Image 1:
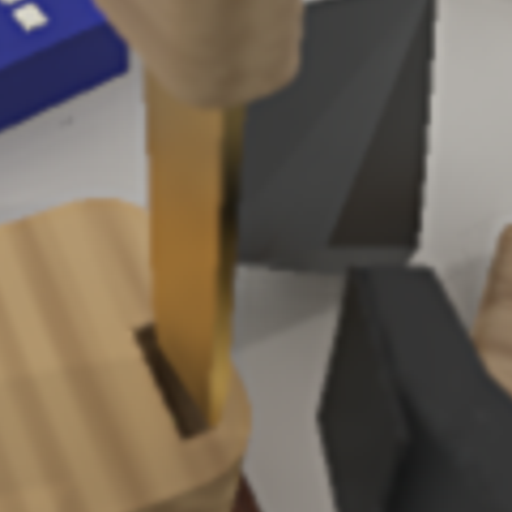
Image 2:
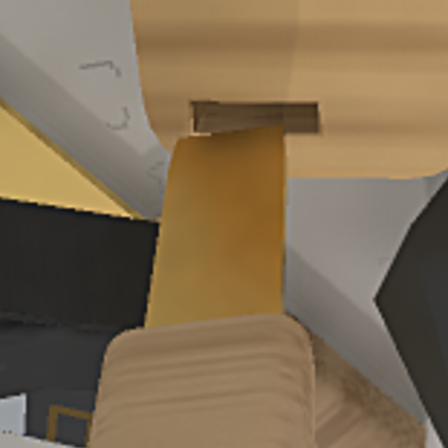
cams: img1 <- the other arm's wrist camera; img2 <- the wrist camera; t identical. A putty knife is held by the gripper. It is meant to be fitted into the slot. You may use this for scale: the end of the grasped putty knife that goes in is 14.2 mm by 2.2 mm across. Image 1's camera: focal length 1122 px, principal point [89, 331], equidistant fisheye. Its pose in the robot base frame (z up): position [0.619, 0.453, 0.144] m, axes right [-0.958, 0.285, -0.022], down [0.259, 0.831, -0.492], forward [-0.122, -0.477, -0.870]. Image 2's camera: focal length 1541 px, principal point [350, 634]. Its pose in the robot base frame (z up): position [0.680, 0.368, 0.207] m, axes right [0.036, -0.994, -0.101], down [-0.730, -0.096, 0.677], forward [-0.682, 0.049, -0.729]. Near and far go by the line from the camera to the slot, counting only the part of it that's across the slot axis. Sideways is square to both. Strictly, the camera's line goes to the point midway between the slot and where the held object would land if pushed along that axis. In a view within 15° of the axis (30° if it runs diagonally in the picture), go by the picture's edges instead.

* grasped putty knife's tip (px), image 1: [188, 383]
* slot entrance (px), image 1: [172, 377]
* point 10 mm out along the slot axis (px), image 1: [176, 337]
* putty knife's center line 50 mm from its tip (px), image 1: [190, 56]
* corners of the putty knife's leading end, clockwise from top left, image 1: [158, 344], [166, 341], [219, 424], [211, 427]
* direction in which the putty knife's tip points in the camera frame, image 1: [0.07, 0.58, 0.81]
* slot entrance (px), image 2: [255, 119]
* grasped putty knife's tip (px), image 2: [231, 135]
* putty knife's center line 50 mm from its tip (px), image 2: [212, 350]
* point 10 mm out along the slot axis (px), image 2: [243, 154]
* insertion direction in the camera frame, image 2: [0.10, -0.68, 0.73]
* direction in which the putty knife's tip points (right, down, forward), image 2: [-0.02, -0.68, 0.74]
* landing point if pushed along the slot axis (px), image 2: [234, 125]
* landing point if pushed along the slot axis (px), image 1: [187, 394]
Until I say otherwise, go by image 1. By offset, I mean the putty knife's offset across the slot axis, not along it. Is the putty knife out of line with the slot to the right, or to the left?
right
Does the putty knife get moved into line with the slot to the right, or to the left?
left
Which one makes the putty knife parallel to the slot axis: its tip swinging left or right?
left
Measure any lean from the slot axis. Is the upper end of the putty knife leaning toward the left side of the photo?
Yes
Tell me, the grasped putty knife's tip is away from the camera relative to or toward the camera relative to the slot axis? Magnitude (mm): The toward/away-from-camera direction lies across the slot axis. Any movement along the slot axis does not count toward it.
toward, 2 mm
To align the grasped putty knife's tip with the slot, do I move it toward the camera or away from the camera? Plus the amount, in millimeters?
away, 2 mm
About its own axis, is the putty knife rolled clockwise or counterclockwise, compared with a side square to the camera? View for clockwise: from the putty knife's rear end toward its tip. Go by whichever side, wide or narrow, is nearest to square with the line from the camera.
counterclockwise
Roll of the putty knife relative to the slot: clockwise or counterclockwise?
counterclockwise
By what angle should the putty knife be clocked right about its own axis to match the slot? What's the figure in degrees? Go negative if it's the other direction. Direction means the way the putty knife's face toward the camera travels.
-5
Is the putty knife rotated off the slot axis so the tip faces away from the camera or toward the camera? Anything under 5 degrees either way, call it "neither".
toward
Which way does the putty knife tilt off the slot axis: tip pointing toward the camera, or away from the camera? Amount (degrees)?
toward, 6 degrees
